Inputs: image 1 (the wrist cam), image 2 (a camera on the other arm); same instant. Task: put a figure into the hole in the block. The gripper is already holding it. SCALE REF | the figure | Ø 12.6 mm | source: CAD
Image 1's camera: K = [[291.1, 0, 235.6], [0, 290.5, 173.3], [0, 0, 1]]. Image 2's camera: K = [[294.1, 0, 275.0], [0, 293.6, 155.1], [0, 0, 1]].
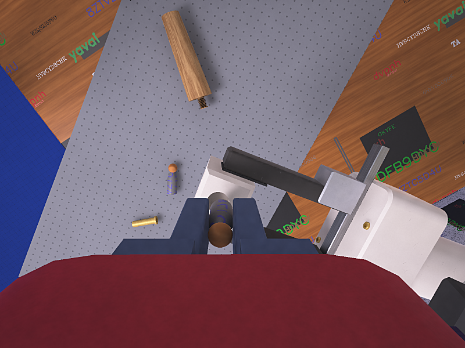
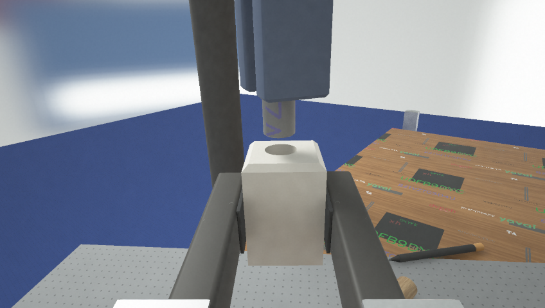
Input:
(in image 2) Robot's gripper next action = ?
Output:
Shift the figure 2.5 mm away from the camera. Then slide it straight in.
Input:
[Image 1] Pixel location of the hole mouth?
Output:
[218, 202]
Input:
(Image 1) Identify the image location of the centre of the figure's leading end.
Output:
[221, 209]
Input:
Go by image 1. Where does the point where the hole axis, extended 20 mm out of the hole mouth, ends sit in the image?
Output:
[216, 215]
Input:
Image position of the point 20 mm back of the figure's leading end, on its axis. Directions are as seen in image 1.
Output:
[220, 223]
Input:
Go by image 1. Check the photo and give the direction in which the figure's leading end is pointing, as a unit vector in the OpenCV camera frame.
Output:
[-0.03, -0.23, 0.97]
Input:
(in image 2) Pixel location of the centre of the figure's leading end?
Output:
[279, 133]
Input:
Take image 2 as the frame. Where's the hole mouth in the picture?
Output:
[280, 149]
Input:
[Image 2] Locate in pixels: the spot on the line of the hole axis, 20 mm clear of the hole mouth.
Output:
[279, 101]
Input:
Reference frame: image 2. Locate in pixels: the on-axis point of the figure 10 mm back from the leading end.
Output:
[278, 108]
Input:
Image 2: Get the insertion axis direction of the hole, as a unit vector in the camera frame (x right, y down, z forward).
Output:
[0.02, 0.93, 0.37]
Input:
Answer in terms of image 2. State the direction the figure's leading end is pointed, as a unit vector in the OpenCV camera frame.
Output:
[0.02, 0.93, 0.37]
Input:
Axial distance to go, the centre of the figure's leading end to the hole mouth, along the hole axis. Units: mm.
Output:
7.6 mm
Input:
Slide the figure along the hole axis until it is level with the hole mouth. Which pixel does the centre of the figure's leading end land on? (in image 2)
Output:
[279, 151]
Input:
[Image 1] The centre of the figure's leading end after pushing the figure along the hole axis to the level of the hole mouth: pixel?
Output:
[221, 205]
